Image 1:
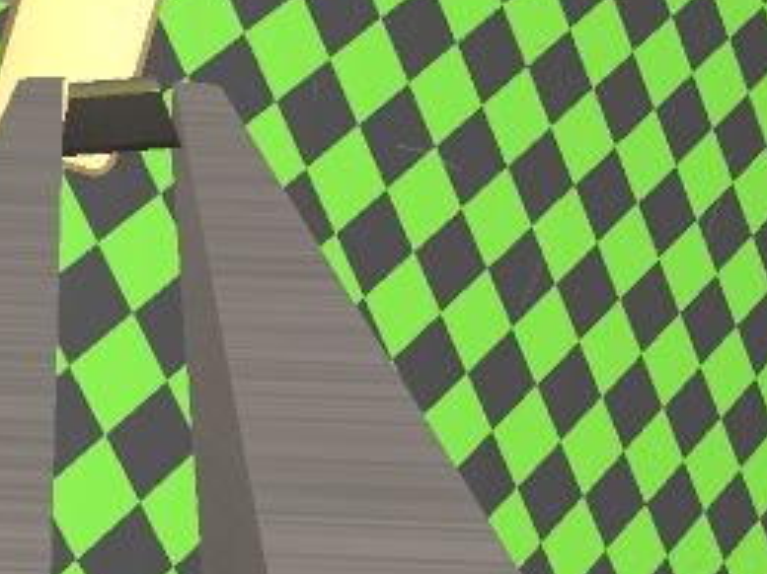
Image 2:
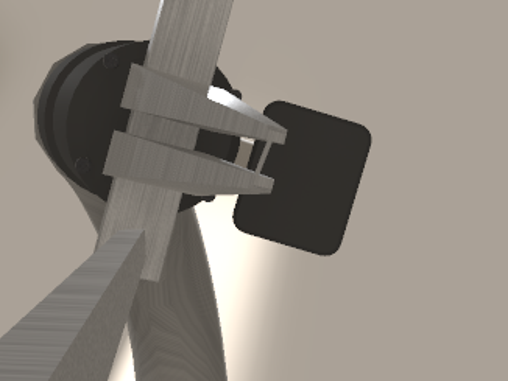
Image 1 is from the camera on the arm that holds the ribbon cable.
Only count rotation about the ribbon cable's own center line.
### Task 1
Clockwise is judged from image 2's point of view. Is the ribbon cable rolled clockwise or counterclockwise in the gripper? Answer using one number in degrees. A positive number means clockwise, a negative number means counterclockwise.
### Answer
7
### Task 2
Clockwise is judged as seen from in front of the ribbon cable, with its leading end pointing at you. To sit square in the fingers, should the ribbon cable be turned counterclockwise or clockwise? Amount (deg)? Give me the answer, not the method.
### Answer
7° counterclockwise
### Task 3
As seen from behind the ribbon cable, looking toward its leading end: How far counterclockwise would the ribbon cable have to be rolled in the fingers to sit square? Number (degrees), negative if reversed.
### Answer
-7
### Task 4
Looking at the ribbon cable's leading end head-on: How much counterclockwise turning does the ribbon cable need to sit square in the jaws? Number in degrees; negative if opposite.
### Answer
7
